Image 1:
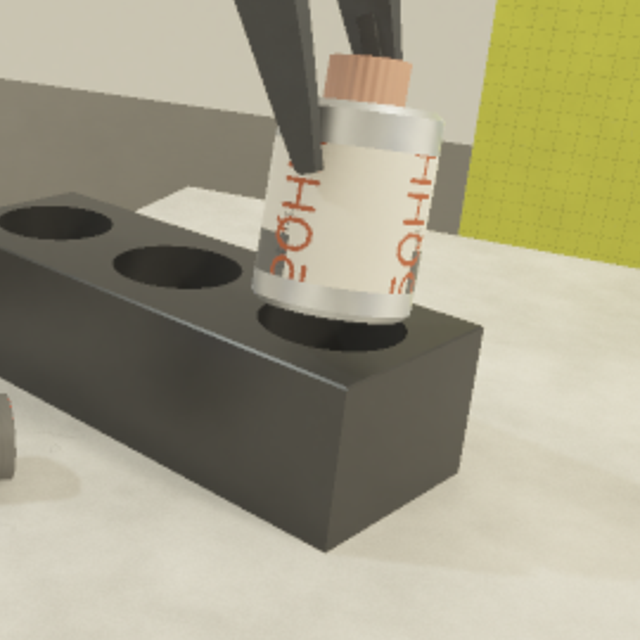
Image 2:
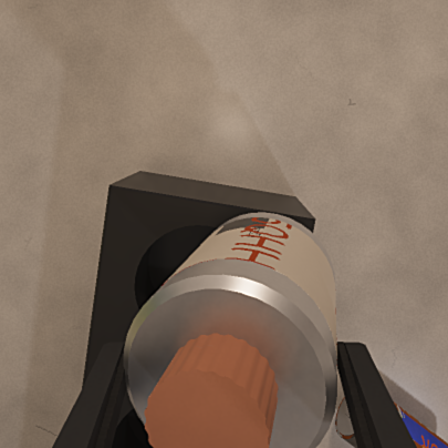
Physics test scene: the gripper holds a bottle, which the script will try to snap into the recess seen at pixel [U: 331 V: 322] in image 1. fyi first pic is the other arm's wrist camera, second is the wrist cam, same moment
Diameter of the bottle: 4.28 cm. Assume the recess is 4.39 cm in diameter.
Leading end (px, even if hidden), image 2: [264, 278]

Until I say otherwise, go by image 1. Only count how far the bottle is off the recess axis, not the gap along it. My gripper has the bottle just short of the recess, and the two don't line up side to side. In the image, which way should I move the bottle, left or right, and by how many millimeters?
Right, 1.3 mm

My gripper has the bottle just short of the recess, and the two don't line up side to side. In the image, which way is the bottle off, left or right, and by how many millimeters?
Left, 1.3 mm
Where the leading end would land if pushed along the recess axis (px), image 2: [262, 265]

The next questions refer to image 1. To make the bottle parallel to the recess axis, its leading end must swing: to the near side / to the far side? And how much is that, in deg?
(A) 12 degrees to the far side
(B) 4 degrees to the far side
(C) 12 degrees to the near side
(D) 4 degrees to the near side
A

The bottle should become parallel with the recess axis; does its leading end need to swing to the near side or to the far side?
Far side
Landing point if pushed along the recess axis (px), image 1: [322, 351]
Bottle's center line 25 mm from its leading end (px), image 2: [250, 314]
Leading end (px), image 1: [328, 307]

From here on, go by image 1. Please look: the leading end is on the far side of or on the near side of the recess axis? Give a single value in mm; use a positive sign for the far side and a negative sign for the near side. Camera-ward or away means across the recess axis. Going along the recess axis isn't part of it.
-23.1
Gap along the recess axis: 13.1 mm
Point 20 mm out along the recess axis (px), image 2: [193, 312]

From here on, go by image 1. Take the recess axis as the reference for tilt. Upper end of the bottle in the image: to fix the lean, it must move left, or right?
left

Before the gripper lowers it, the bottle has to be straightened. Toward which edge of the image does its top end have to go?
Left
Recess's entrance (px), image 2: [198, 288]
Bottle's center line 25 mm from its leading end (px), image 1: [343, 217]
